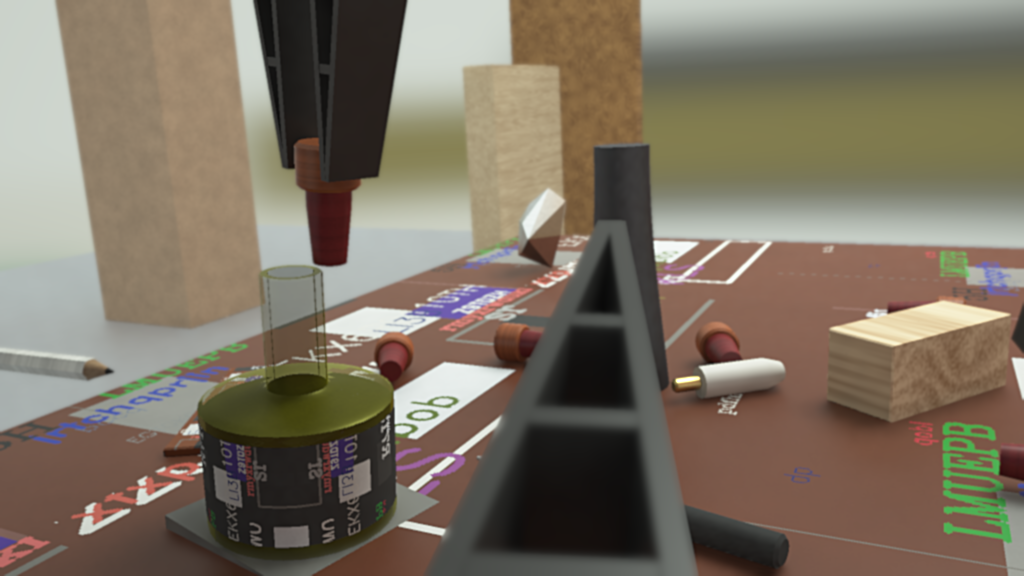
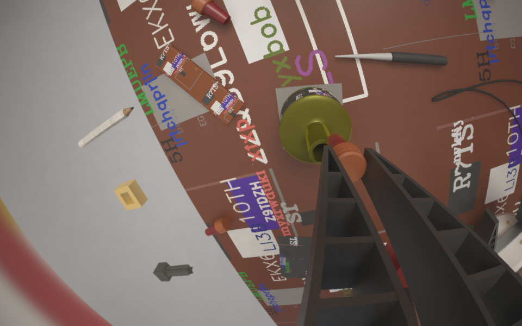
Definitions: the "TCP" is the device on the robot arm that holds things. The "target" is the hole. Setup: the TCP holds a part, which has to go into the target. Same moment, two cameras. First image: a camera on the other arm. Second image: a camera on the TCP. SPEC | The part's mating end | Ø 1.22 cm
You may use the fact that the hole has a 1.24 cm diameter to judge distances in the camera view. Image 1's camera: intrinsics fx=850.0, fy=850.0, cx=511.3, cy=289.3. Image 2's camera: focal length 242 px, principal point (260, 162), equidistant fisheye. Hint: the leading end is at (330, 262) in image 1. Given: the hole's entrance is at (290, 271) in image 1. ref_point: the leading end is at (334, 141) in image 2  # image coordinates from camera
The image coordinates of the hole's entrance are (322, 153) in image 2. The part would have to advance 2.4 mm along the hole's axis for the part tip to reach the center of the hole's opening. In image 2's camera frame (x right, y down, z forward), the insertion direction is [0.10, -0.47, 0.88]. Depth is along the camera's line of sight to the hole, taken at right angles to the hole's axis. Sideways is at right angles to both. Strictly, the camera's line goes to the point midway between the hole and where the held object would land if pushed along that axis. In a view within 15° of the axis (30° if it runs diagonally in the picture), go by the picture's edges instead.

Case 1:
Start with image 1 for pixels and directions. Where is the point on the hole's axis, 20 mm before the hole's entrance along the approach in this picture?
(286, 198)
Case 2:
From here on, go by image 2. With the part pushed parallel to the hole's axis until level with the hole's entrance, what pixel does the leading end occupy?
(333, 139)
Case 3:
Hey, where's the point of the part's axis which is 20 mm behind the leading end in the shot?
(343, 157)
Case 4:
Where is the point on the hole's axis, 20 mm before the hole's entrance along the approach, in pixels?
(327, 169)
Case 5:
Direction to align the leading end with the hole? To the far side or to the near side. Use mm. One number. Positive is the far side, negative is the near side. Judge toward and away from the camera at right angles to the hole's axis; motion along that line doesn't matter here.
5.6
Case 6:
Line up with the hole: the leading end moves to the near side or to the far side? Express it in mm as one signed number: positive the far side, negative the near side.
5.6
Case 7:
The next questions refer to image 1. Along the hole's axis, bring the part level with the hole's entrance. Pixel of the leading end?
(330, 270)
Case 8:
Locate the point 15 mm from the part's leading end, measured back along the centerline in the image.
(329, 208)
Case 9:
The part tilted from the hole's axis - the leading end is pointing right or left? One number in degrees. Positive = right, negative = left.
-1
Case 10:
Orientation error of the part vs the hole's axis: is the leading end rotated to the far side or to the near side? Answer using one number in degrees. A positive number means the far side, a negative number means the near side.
3
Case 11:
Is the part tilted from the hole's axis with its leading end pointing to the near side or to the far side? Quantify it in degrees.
Far side, 3°
